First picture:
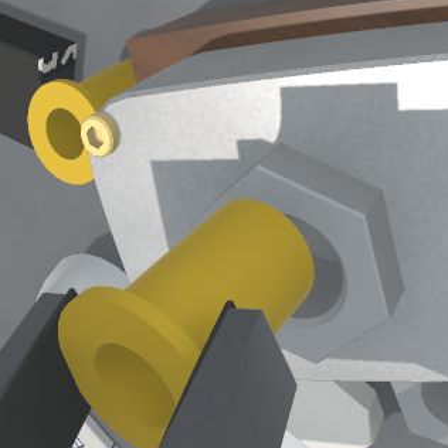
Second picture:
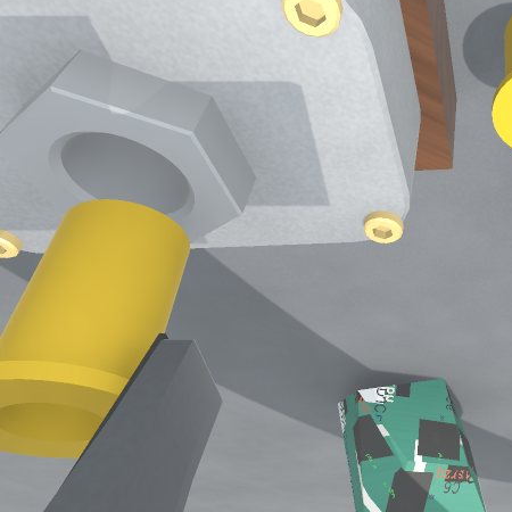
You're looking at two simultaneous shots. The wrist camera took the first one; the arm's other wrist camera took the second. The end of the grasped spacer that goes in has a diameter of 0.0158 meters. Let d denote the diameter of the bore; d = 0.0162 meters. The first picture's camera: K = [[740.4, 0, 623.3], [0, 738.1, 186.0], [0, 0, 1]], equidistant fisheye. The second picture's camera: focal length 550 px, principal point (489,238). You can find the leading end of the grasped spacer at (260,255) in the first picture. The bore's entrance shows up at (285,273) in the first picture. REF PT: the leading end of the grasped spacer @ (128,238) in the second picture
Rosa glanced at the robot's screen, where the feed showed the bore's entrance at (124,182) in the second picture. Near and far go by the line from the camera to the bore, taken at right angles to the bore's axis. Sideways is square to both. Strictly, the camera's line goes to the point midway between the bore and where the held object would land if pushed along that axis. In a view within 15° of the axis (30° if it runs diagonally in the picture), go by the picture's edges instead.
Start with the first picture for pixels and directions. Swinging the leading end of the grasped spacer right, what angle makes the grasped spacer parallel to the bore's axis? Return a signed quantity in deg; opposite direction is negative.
-4

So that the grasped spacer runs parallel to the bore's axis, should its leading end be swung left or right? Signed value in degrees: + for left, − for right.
4

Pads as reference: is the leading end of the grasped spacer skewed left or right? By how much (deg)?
Right, 6°

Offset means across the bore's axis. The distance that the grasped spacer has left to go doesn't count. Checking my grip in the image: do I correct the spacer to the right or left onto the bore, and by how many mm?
Right, 4.0 mm

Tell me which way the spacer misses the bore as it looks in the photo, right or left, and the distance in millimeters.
Left, 4.0 millimeters

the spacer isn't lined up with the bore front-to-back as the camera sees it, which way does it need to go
back, away from the camera

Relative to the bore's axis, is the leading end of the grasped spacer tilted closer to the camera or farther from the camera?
Closer

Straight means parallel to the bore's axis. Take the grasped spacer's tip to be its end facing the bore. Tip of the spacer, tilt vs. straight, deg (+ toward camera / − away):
5°
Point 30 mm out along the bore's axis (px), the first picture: (183,416)
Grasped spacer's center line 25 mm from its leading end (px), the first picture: (145,375)
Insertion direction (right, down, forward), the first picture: [0.00, -0.41, 0.91]
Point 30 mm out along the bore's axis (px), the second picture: (5,383)
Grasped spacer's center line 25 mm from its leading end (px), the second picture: (60,406)
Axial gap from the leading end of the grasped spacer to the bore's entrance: 5.5 mm
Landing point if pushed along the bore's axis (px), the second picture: (144,209)
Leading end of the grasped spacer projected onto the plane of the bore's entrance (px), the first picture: (277,235)

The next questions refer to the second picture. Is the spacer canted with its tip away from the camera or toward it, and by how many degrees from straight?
Tip away from the camera, 5°

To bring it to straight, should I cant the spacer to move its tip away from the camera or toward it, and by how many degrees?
Tip toward the camera, 5°
